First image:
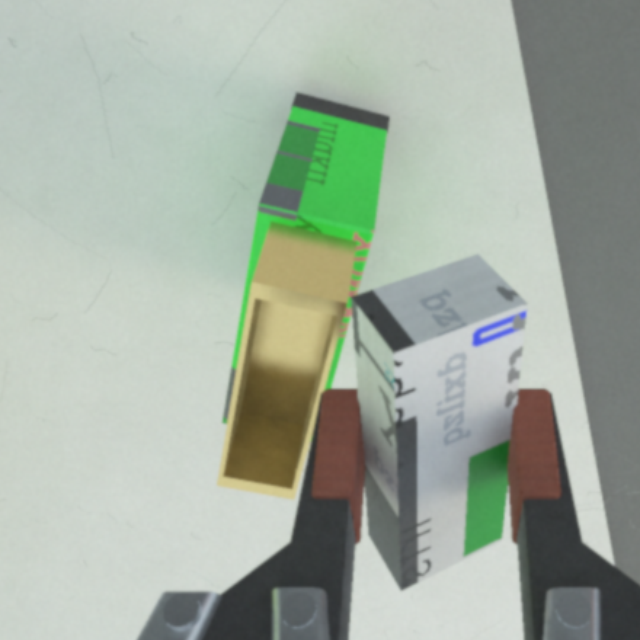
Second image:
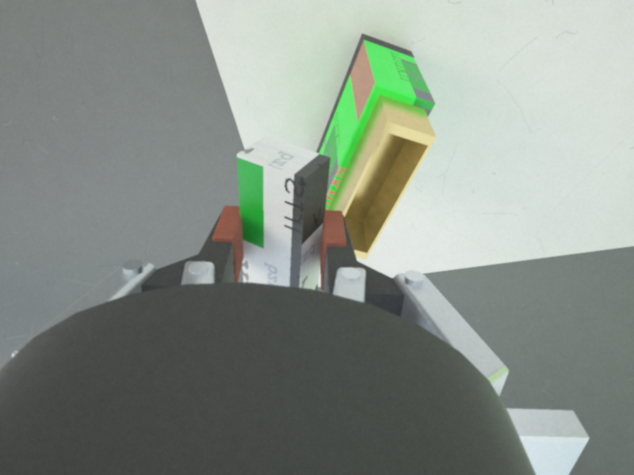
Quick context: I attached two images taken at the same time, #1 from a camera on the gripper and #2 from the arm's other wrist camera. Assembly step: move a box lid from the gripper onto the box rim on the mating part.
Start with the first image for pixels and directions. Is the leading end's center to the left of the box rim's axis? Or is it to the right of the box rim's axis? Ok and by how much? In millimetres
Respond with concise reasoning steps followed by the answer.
Leading end at (416, 408), box rim at (275, 403)
Gap along the axis ≈ 7.8 mm
Pushed straight on, it lands at (417, 376)
Its miss has a component of 137.2 px right
Scale that way ≈ 5.62 px/mm
Offset = 137.2 / 5.62 = 24.4 mm
So: 24.4 mm right
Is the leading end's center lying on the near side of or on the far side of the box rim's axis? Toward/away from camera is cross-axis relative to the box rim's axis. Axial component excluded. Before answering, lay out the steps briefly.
The first image: leading end at (416, 408), box rim at (275, 403)
The second image: leading end at (293, 227), box rim at (375, 199)
Let g be the gap along the axis, d the offset away from the first image's camera, and s the offset to the right in the first image
s ≈ 24.4 mm
In the first image it looks -3.9 mm out along the axis: 0.72 g + 0.69 d - 0.08 s = -3.9
In the second image it looks 4.2 mm out along the axis: 0.6 g - 0.72 d - 0.35 s = 4.2
Solving: g = 7.9 mm, d = -11.1 mm
So: near side
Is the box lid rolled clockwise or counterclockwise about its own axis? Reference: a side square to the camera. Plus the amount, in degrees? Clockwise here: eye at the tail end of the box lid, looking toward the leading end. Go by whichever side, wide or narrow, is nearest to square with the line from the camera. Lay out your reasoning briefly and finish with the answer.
Across its leading end, its midline runs from (359, 431) to (470, 386)
Square to the camera, that would run from (365, 445) to (466, 370)
So it's rolled about 23° clockwise
So: 23° clockwise
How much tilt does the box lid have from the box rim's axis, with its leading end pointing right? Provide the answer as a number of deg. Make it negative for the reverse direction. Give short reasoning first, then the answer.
Leading end at (416, 408)
10 mm back along its center line: (446, 448)
If it were straight, that would be at (414, 452)
The difference has a component of 31.1 px right
At about 6.22 px/mm, that's 31.1 / 6.22 = 5.0 mm
Its tail end leans asin(5.0 / 10) = 30° that way, so its leading end points left
So: -30
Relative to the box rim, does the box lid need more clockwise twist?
Yes.
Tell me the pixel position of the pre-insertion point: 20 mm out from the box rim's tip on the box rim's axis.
(255, 490)
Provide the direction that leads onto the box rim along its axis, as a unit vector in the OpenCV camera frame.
[0.01, -0.61, 0.79]
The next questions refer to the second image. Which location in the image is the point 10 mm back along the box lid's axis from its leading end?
(276, 244)
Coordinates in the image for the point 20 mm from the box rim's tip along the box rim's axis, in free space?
(382, 240)
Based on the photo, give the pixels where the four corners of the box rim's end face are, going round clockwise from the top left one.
(387, 121), (436, 137), (366, 259), (325, 249)
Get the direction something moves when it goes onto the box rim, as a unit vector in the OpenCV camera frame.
[-0.01, -0.66, 0.75]
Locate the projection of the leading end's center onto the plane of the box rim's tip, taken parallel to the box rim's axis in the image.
(294, 212)
